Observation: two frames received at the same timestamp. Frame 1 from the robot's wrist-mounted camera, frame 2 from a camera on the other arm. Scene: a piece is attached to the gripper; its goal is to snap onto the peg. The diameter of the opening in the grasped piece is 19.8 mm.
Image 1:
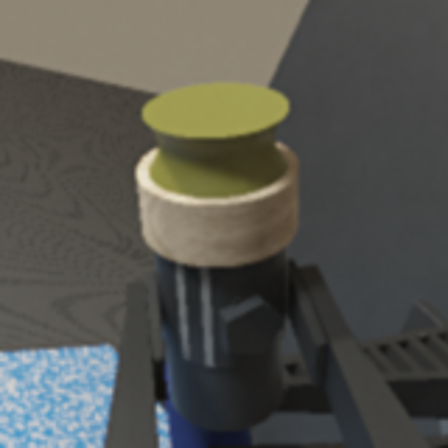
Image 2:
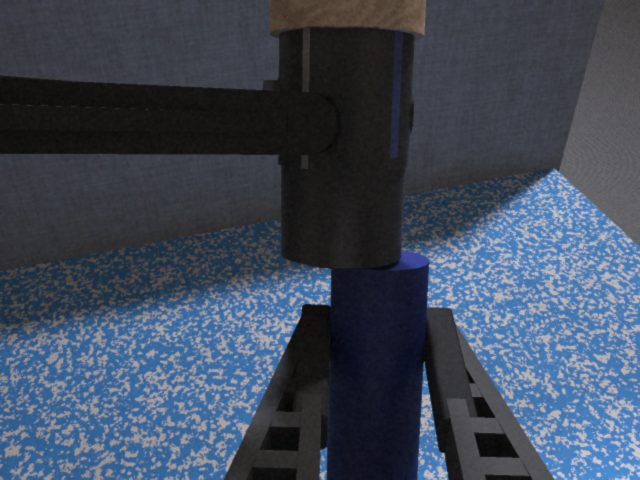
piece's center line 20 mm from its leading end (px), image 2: (343, 152)

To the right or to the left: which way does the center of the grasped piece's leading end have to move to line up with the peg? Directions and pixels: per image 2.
right

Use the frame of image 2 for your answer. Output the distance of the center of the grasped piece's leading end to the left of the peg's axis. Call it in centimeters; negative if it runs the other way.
0.8
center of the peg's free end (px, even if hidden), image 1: (206, 373)
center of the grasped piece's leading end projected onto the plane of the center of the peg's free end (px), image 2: (340, 259)
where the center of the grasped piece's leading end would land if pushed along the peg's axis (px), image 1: (225, 394)
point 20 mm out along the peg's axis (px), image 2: (384, 157)

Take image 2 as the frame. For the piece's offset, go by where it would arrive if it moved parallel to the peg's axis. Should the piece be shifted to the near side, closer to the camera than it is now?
No
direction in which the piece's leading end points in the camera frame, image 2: [-0.02, 0.98, 0.20]
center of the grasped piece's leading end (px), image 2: (340, 254)
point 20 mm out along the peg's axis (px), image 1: (202, 300)
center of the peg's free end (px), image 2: (380, 258)

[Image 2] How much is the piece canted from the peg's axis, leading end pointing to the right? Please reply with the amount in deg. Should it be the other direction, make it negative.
0
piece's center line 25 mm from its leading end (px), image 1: (222, 296)
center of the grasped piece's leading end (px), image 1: (225, 391)

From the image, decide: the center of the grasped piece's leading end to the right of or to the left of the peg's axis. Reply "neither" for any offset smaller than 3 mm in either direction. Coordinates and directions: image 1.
right

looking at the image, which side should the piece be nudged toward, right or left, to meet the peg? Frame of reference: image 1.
left

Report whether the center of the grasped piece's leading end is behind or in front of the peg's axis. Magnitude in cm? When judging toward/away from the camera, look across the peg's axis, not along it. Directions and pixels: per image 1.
0.7 cm in front

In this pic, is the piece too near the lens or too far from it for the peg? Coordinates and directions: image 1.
Too near
